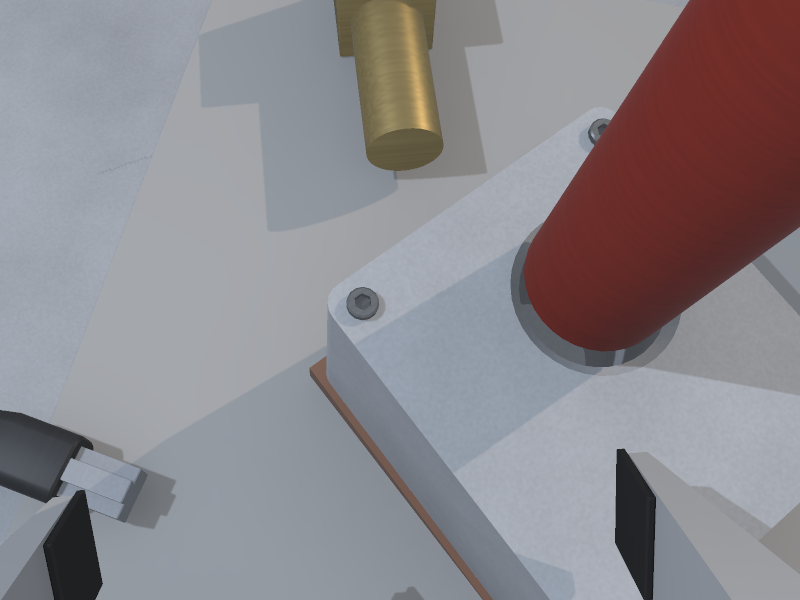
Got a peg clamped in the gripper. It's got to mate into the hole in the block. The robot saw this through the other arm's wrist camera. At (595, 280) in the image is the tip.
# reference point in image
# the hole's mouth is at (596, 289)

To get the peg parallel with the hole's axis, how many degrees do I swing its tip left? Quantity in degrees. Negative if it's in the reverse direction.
-1

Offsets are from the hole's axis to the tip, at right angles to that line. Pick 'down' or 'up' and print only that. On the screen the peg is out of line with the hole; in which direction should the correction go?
down

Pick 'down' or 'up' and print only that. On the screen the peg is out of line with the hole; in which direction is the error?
up

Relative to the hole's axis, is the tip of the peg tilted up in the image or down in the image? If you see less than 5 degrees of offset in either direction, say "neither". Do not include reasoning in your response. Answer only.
neither
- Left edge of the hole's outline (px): (521, 287)
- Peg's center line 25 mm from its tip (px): (649, 224)
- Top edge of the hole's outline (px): (591, 219)
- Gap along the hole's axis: 3 mm
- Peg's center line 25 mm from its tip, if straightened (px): (646, 226)
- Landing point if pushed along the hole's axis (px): (591, 285)
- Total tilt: 1 degree
